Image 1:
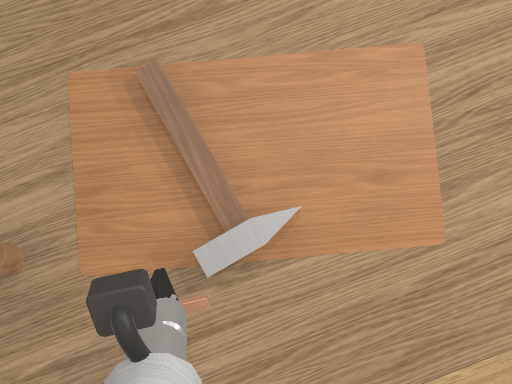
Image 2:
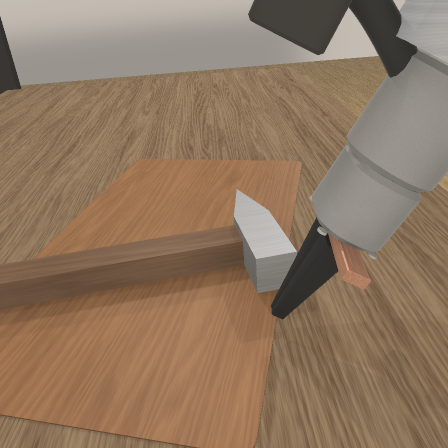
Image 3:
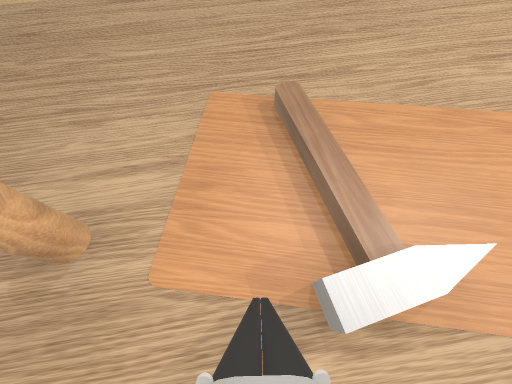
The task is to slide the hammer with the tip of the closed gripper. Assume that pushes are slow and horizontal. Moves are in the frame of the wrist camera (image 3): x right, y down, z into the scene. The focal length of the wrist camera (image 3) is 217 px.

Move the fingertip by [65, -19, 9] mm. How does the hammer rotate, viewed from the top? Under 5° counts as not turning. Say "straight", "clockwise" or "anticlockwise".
straight

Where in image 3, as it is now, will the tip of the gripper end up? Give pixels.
[361, 267]

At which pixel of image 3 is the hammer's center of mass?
[381, 265]
